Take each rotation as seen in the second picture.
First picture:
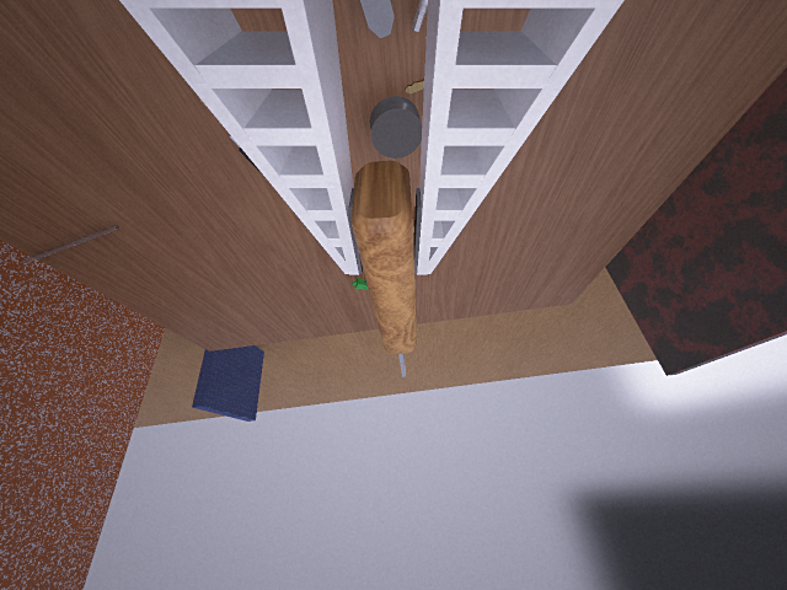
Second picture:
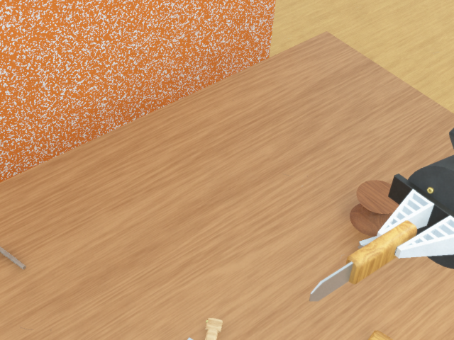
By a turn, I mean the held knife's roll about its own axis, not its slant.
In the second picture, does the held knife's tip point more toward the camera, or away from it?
Toward
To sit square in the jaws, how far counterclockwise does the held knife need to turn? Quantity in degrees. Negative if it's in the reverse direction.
2
